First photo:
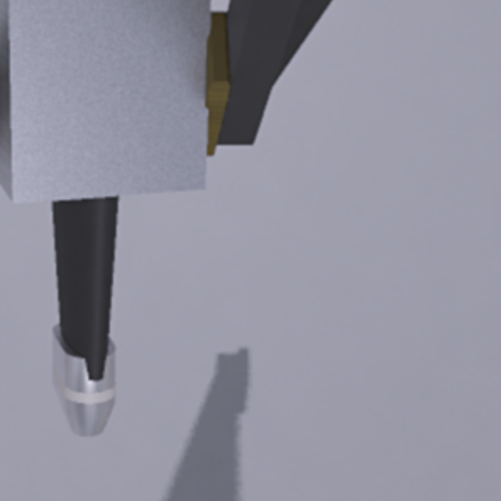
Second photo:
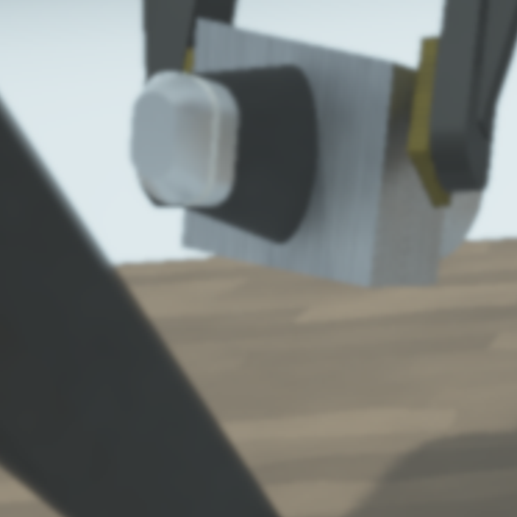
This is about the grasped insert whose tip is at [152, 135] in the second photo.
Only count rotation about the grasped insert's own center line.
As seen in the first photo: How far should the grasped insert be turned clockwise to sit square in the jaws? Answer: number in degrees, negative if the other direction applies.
+14

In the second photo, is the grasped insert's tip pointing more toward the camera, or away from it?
toward
